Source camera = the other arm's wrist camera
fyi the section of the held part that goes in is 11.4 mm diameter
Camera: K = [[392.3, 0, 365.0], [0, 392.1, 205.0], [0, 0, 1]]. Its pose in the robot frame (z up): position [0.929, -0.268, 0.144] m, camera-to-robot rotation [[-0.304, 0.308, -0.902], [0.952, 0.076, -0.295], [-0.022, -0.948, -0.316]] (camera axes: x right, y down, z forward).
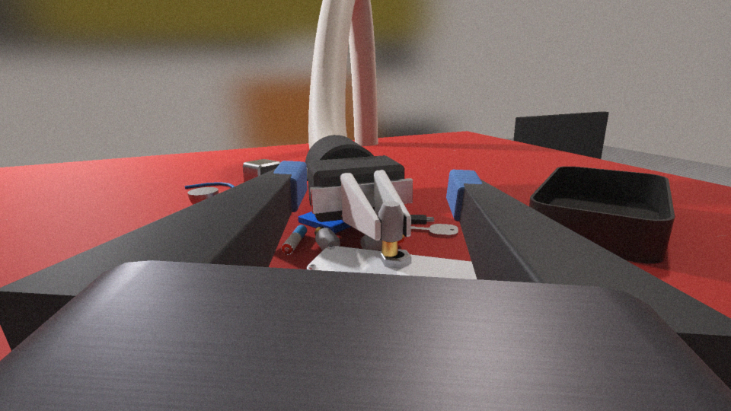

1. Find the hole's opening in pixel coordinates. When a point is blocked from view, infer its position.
x=396, y=254
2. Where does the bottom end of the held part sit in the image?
x=389, y=254
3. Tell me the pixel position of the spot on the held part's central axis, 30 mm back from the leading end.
x=390, y=215
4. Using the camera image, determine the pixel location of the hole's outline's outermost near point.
x=396, y=258
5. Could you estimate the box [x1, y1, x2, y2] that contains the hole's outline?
[387, 250, 404, 258]
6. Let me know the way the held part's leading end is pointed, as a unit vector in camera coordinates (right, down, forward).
[-0.01, 0.94, 0.33]
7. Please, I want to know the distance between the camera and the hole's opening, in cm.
28.1 cm
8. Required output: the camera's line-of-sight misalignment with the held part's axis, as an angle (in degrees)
63.5°
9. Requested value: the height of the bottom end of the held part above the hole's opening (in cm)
0.03 cm
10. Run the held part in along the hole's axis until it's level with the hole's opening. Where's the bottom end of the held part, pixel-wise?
x=389, y=255
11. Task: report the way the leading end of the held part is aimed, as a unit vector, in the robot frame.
[-0.01, -0.04, -1.00]
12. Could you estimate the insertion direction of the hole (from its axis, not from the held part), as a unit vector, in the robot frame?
[0.00, 0.00, -1.00]
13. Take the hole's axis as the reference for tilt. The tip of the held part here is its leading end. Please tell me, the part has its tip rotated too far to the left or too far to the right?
Too far to the left.
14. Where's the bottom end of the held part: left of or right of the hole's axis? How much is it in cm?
left, 0.47 cm
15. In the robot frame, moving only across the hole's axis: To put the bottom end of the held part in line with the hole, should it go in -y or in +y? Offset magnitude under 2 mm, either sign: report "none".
+y
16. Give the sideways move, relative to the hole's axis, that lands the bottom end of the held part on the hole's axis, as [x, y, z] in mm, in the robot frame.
[-2.5, 4.2, 0.0]
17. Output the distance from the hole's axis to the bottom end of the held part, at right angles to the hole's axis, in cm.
0.49 cm
